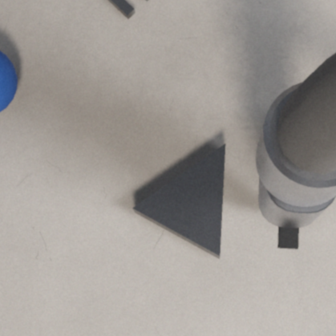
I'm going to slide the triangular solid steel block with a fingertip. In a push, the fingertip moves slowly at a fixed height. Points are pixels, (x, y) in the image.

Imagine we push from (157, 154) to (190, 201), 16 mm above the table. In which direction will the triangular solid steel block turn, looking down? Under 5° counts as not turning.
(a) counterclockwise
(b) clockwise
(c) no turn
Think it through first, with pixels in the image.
In the image, it goes mostly down.
The center of mass is at (192, 204).
The push's line passes through the center of mass.
Pushing down, through the center of mass, slides it with almost no turn.
Answer: c
